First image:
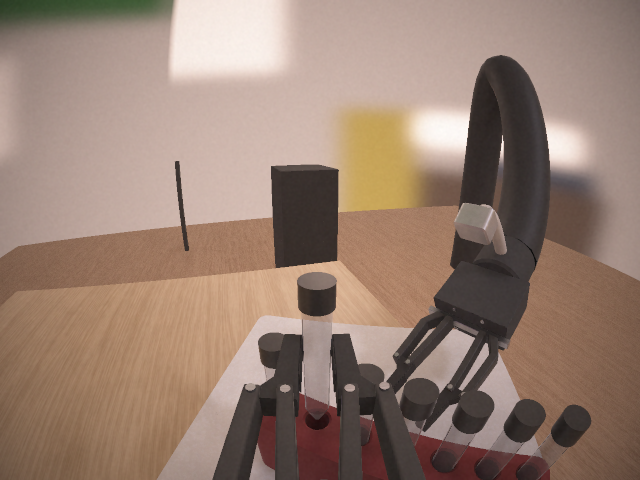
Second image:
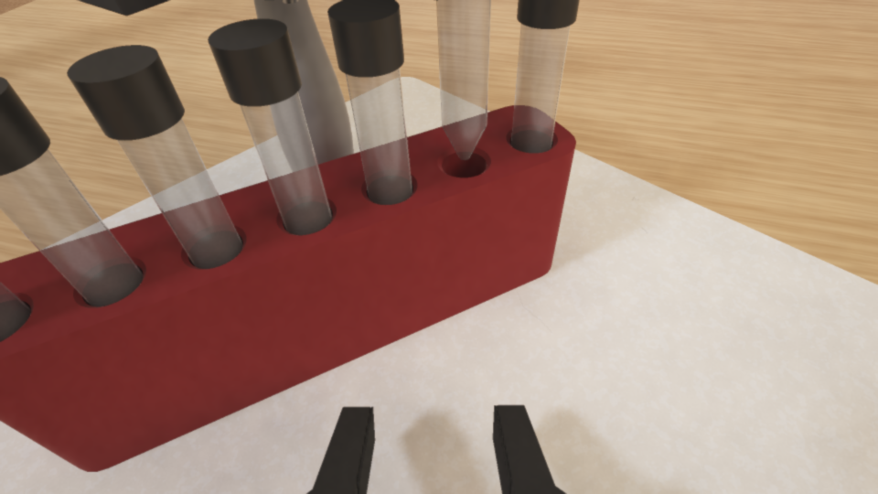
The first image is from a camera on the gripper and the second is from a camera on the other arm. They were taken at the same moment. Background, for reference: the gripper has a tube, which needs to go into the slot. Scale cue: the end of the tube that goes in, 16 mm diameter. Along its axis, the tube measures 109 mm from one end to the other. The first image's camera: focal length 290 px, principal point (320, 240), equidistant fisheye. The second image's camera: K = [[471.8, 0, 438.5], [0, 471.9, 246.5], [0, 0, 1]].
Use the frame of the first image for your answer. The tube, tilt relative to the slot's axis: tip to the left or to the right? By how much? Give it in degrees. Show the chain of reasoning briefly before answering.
Tip at (317, 417)
50 mm back along its center line: (317, 368)
If it were straight, that would be at (316, 368)
The difference has a component of 0.3 px to the right
At about 1.71 px/mm, that's 0.3 / 1.71 = 0.2 mm
Its tail end leans asin(0.2 / 50) = 0° that way
Answer: 0°
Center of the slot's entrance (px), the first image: (317, 419)
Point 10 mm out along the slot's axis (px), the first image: (317, 410)
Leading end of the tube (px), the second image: (464, 157)
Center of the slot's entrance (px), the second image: (464, 161)
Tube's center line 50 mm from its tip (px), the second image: (463, 18)
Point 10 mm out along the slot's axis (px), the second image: (464, 138)
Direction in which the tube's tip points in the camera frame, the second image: [0.04, 0.69, 0.72]
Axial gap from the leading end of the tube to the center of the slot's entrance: 1.9 mm
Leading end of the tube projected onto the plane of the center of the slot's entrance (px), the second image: (464, 161)
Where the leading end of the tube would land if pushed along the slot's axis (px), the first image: (317, 418)
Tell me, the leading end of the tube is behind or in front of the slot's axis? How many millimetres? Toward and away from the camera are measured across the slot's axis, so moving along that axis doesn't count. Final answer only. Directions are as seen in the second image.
0.0 mm
